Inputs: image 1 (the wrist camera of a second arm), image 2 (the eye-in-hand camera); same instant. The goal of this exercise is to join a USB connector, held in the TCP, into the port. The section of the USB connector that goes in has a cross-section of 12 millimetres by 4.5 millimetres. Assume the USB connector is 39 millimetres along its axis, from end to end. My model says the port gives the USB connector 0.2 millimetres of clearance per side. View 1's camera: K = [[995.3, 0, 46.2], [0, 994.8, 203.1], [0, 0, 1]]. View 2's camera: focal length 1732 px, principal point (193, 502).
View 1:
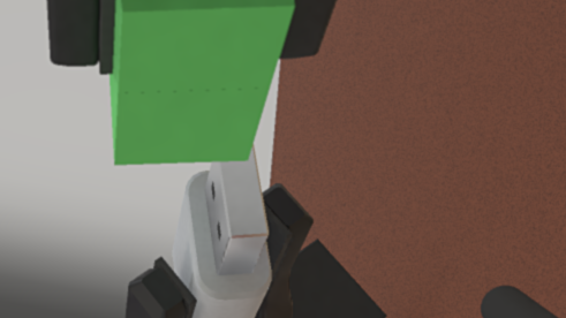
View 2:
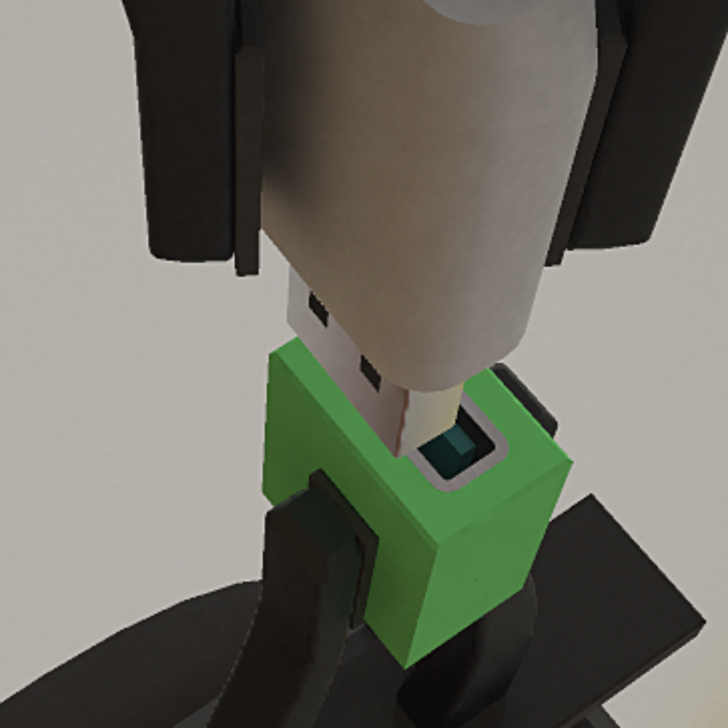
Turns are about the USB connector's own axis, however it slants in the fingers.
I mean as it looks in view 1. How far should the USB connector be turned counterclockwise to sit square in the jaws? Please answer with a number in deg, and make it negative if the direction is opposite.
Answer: +31
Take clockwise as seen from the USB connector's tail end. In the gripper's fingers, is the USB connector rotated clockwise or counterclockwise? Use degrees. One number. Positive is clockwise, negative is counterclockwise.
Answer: -31
